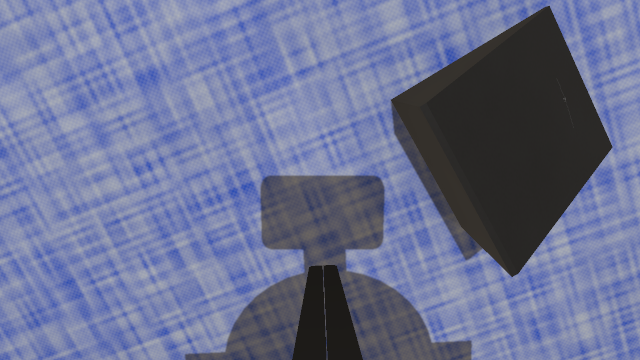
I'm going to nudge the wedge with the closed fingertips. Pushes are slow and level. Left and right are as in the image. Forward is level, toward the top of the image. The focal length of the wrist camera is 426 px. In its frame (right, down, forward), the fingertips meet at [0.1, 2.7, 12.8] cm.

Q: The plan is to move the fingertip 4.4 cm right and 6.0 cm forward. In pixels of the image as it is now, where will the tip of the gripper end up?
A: [484, 63]

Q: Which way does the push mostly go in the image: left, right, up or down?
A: up

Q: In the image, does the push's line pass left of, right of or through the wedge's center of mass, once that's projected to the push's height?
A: Left of it

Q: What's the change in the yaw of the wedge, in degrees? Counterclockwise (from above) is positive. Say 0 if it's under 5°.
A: -34

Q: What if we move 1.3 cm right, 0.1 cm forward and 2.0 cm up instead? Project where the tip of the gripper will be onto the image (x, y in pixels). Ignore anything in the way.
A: [376, 299]

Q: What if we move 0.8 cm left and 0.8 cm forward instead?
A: [296, 245]

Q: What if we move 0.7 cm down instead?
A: [322, 260]

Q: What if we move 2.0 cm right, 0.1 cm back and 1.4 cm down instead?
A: [381, 254]

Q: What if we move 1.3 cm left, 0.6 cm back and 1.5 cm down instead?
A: [284, 267]
